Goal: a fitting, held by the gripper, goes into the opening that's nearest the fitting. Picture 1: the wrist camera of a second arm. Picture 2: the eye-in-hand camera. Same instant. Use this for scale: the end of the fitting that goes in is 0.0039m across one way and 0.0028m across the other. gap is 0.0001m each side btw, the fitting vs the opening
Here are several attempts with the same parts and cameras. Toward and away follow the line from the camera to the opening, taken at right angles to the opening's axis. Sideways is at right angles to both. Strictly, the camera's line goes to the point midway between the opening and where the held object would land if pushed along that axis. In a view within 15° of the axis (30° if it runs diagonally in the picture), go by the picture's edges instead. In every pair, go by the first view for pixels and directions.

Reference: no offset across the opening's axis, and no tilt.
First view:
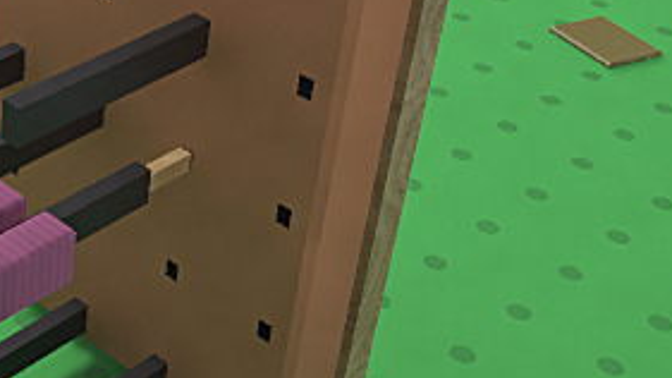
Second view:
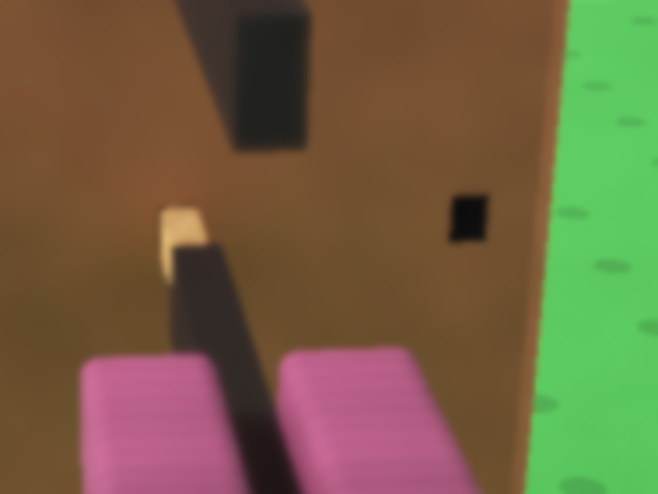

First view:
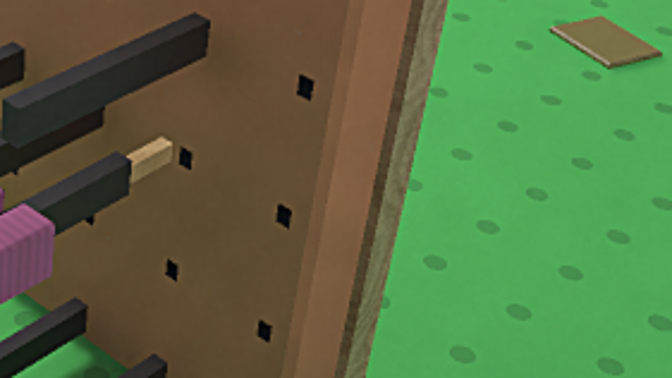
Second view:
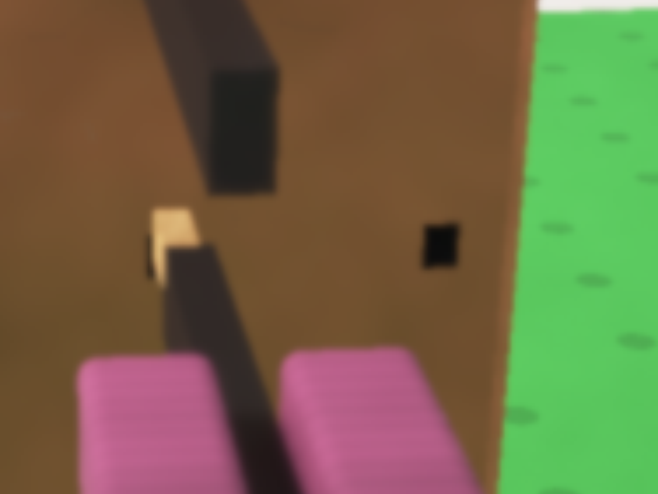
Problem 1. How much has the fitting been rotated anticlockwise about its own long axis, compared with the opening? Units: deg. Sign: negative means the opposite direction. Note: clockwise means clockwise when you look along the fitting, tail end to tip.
0

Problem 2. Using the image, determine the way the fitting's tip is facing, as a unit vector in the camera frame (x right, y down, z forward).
[0.73, -0.32, 0.61]

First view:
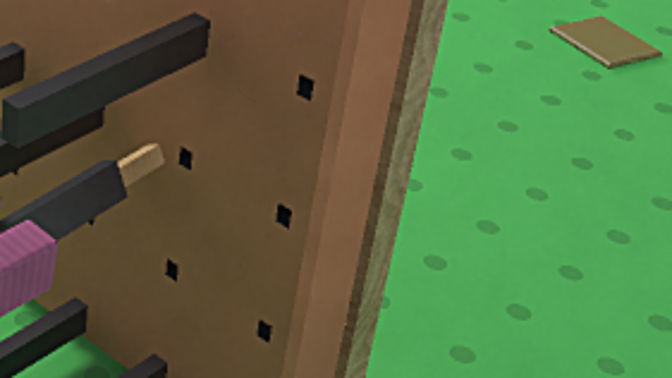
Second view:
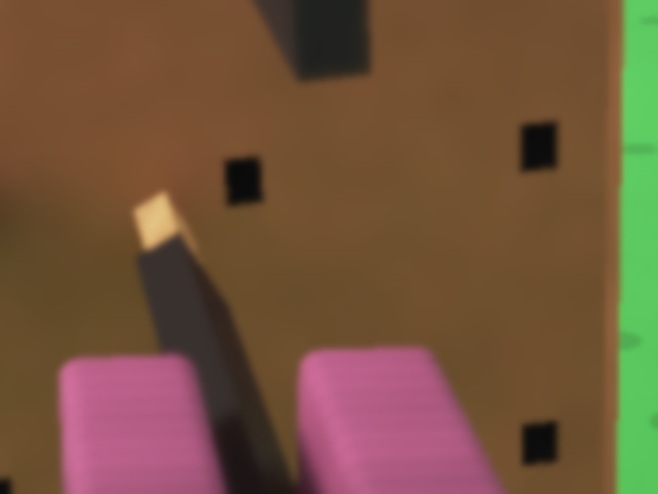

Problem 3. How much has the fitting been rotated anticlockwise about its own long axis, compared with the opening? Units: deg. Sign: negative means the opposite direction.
26

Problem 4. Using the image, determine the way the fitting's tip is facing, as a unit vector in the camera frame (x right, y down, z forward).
[0.72, -0.35, 0.60]

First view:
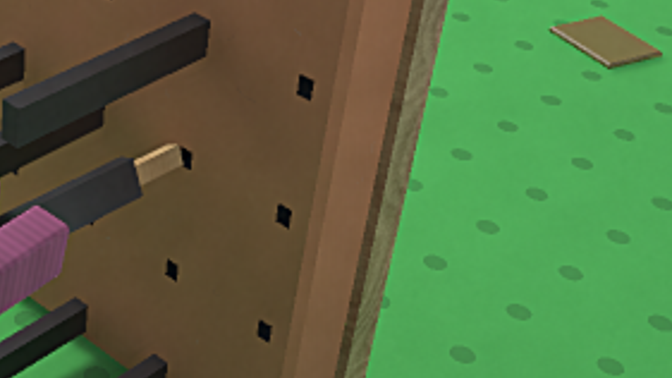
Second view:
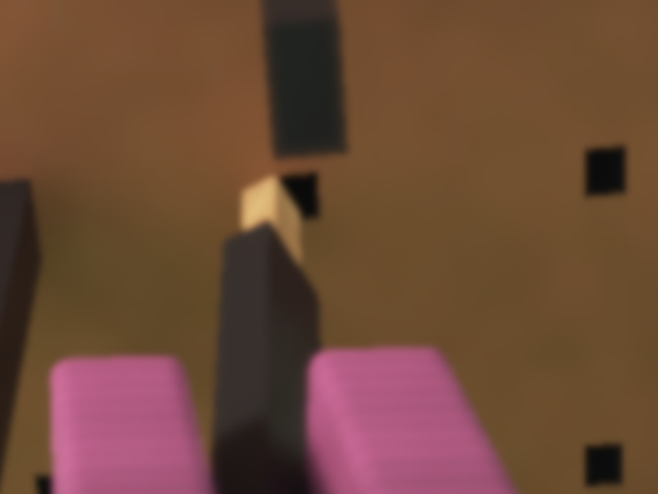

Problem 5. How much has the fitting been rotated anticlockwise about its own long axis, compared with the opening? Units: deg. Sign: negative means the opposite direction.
26

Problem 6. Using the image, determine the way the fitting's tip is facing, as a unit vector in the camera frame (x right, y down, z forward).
[0.76, -0.30, 0.58]

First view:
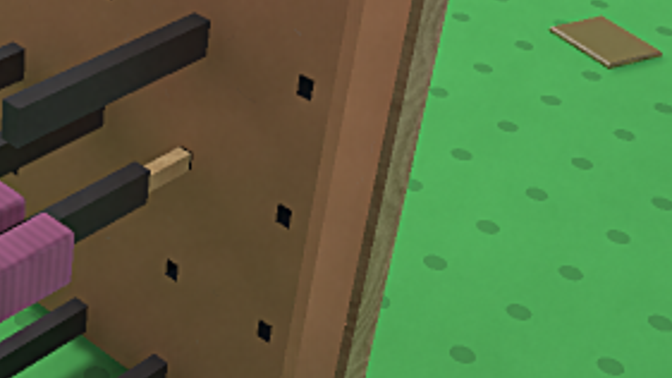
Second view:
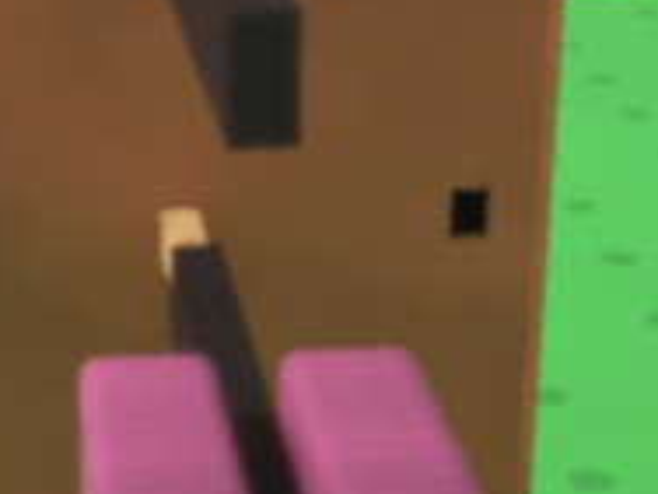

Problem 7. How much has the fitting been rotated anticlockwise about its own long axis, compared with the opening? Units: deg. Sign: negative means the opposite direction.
0

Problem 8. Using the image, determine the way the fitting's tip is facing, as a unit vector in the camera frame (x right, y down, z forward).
[0.74, -0.31, 0.60]
